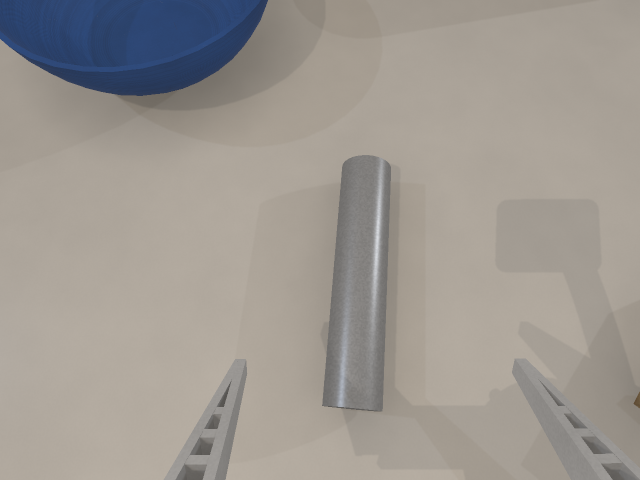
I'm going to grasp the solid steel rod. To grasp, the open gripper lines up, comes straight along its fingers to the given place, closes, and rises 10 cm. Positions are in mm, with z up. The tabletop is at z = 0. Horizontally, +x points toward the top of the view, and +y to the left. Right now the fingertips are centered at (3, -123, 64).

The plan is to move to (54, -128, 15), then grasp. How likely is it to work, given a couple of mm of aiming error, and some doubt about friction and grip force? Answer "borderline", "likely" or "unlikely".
likely
